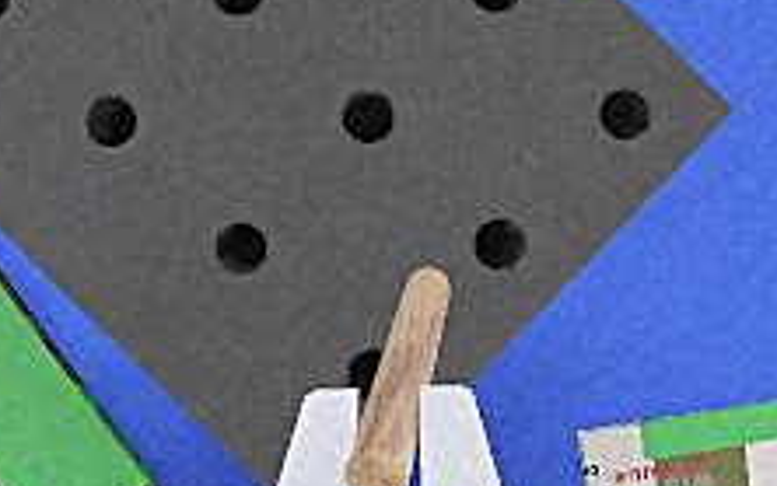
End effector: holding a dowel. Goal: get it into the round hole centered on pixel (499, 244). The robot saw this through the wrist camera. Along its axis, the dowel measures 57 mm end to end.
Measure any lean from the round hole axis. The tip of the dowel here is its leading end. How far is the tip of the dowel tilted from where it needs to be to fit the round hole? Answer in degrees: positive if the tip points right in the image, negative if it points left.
+6°
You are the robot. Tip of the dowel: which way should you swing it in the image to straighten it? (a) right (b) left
b
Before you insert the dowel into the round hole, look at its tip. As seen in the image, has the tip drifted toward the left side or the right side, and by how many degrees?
The right side, 6 degrees
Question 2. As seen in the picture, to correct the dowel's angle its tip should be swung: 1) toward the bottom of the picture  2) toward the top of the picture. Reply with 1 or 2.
1
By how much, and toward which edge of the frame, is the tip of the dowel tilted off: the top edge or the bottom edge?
10° toward the top edge
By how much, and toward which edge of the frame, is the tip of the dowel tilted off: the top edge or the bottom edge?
10° toward the top edge
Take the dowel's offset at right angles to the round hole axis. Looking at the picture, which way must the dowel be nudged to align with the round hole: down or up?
Up
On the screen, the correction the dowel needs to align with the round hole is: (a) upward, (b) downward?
(a) upward
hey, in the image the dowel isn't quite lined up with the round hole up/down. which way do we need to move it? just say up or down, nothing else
up
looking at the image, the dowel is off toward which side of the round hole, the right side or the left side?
the left side
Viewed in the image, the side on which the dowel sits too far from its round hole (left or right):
Left
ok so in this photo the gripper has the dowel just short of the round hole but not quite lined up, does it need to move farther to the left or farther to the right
farther to the right
